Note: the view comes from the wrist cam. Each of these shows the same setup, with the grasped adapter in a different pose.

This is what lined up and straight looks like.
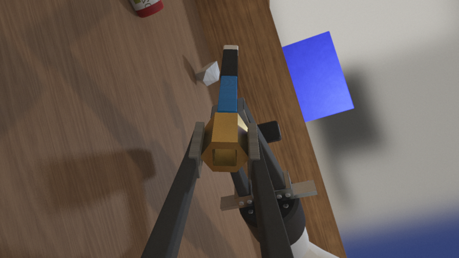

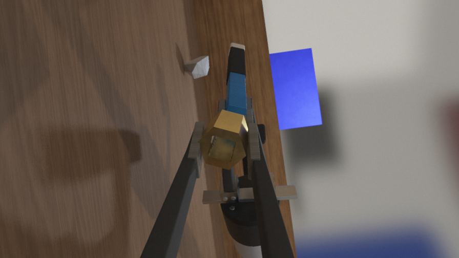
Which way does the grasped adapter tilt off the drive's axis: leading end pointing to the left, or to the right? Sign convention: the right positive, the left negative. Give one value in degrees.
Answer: 7
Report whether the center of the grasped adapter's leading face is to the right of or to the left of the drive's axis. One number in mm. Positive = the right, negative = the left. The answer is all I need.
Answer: -4.0
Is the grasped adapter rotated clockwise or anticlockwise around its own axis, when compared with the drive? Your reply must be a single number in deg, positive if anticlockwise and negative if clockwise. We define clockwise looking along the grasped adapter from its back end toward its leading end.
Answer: 1
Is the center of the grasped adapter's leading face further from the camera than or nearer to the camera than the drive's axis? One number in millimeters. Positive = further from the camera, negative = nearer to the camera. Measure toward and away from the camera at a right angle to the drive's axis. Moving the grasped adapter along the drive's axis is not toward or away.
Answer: 0.9
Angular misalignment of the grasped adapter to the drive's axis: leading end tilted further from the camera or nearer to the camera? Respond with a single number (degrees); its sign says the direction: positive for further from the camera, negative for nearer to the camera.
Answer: 15
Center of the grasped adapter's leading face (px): (228, 128)
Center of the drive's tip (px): (235, 114)
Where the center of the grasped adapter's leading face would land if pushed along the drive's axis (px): (229, 115)
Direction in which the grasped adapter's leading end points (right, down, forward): [0.15, -0.41, 0.90]

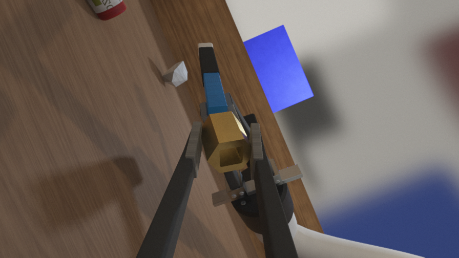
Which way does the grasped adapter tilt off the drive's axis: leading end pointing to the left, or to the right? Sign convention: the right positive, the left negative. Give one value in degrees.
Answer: -6
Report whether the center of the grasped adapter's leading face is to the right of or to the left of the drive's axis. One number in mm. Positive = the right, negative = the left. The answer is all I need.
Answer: -0.1
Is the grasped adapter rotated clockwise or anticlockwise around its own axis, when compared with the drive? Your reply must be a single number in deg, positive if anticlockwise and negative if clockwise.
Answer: 0
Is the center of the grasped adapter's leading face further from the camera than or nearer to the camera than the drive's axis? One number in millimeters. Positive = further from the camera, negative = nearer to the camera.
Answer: 0.0
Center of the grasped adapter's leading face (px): (220, 127)
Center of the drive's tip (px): (218, 114)
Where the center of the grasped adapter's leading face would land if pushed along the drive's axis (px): (217, 114)
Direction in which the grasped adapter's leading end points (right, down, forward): [-0.25, -0.62, 0.75]

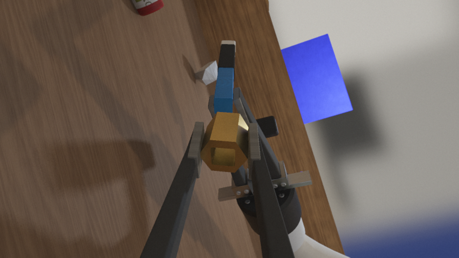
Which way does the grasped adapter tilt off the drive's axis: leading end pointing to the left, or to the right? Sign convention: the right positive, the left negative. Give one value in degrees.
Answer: 5
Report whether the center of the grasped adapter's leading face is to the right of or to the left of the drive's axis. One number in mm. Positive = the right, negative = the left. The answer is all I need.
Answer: 4.2
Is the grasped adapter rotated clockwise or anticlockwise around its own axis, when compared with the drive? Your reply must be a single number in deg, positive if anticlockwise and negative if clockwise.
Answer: 0
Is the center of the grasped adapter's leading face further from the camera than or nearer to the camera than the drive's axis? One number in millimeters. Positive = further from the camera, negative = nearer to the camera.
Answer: 2.4
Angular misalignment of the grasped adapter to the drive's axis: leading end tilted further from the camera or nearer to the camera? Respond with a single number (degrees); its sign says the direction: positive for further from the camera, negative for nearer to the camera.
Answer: 0
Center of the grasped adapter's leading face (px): (228, 127)
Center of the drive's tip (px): (223, 106)
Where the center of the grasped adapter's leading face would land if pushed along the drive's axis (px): (229, 109)
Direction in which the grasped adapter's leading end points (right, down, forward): [0.11, -0.61, 0.78]

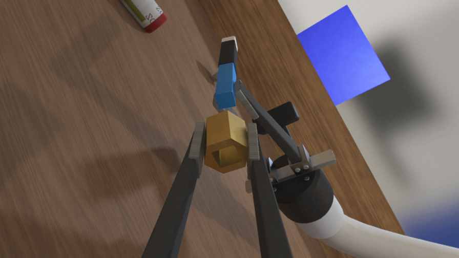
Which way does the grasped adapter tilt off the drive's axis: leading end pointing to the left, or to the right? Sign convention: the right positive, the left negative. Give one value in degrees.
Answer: -6
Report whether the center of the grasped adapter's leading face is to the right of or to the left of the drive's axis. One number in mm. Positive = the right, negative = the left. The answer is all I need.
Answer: 0.5
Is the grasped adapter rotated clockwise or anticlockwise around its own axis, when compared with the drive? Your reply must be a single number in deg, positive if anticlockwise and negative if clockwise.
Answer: 8
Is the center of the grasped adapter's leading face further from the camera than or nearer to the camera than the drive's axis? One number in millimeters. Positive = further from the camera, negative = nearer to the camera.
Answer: 1.8
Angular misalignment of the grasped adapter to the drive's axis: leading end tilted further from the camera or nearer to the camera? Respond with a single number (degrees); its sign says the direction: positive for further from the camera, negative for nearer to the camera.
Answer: 2
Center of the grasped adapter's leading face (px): (224, 127)
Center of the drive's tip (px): (225, 100)
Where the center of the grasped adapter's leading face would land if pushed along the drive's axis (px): (225, 102)
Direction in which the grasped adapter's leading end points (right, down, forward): [-0.07, -0.61, 0.79]
